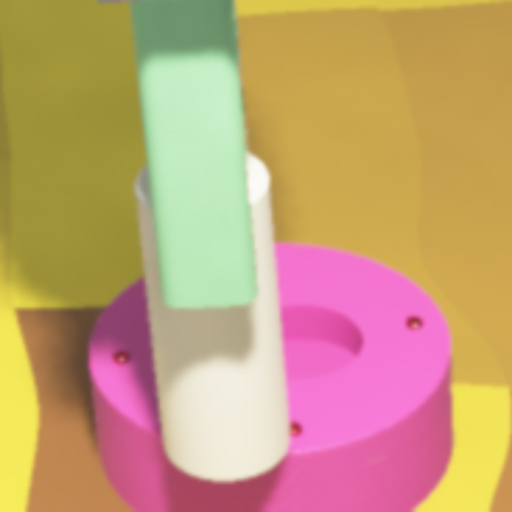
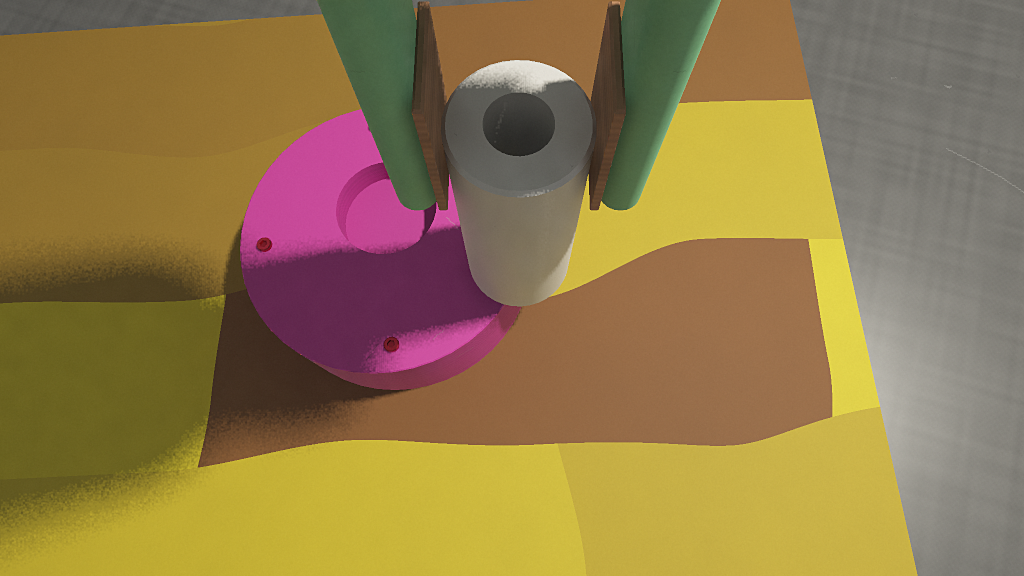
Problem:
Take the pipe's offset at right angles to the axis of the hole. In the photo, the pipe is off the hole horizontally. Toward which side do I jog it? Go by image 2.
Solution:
The left side

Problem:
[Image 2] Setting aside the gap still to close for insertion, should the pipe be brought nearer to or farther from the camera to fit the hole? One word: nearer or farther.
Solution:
farther

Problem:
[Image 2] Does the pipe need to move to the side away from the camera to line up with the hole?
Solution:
Yes

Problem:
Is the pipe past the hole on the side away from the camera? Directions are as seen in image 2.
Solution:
No

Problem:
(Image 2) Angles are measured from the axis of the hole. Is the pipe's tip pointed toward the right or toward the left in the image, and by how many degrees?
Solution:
Toward the left, 2°

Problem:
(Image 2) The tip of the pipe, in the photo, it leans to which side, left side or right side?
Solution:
left

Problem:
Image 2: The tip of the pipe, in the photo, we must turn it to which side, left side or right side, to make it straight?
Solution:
right
